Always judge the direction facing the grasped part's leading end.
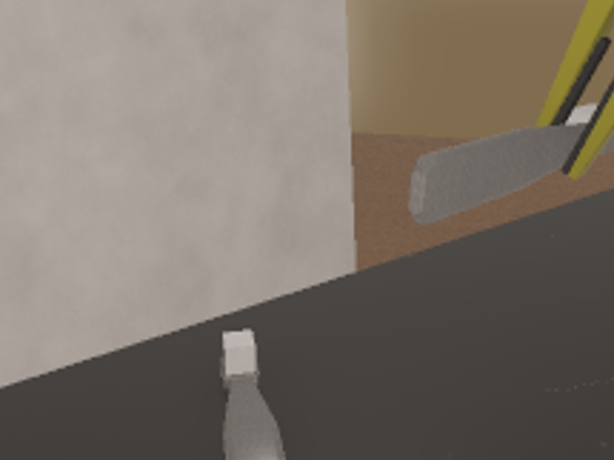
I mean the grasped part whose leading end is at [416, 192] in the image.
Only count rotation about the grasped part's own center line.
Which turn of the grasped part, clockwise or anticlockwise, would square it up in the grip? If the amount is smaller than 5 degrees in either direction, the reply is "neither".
clockwise
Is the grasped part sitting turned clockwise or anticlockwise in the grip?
anticlockwise
